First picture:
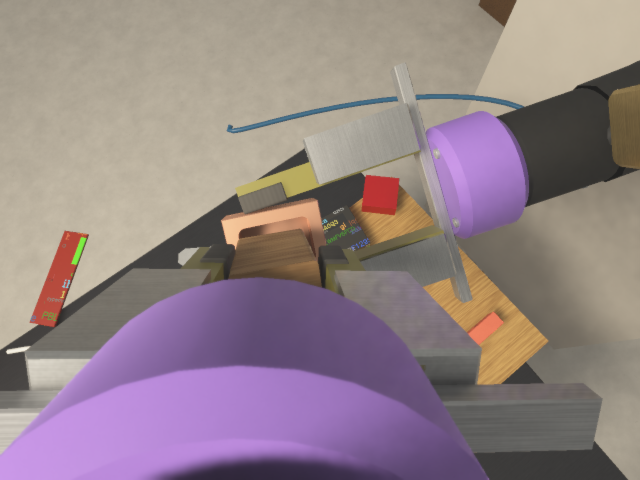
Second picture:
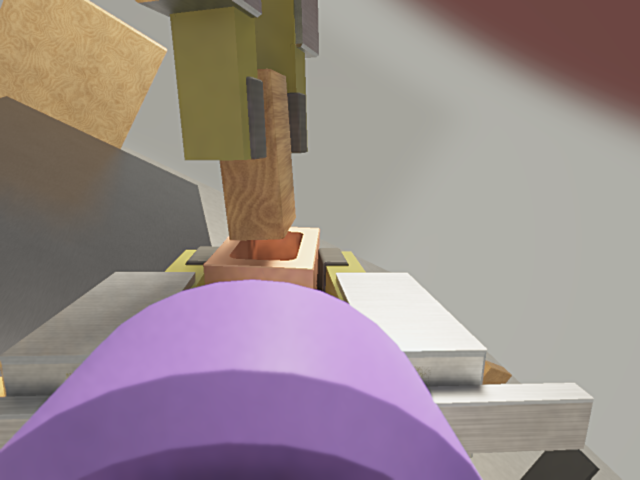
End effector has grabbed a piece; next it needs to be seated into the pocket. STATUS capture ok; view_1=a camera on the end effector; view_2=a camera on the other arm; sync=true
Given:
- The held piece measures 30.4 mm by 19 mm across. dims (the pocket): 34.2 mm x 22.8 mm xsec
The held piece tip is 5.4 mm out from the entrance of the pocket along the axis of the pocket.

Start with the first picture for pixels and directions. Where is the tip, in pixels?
[273, 253]
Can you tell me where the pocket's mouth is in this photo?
[277, 245]
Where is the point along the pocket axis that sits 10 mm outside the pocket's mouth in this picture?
[278, 249]
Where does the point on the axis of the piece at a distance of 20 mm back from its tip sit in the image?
[274, 265]
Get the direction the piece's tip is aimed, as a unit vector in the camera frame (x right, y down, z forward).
[-0.14, -0.23, 0.96]
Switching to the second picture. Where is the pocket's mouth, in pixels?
[269, 243]
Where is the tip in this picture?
[265, 227]
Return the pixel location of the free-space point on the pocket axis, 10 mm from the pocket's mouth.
[269, 217]
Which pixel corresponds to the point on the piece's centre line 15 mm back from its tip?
[261, 187]
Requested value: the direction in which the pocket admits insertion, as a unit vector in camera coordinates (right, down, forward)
[-0.03, 0.95, 0.30]
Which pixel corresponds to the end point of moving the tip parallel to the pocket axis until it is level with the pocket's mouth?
[265, 241]
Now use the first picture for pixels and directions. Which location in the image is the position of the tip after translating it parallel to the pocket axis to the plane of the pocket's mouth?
[273, 251]
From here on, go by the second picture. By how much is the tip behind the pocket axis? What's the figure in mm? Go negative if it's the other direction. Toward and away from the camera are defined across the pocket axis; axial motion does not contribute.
2.9
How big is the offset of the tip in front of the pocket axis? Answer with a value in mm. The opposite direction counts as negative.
-2.9
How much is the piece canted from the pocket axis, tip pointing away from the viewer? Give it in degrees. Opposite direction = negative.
-0.7
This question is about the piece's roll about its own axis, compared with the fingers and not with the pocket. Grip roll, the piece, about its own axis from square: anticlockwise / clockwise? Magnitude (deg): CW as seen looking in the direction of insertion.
Anticlockwise, 10.1°
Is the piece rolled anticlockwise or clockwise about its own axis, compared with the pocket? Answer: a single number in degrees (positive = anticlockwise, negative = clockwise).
-2.5
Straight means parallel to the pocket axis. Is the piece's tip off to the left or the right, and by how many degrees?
The right, 4.6°
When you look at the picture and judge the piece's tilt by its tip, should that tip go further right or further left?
The tip should go further left.
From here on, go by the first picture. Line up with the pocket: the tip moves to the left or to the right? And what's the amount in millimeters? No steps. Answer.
Right, 2.1 mm
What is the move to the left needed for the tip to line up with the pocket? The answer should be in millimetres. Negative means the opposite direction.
-2.1
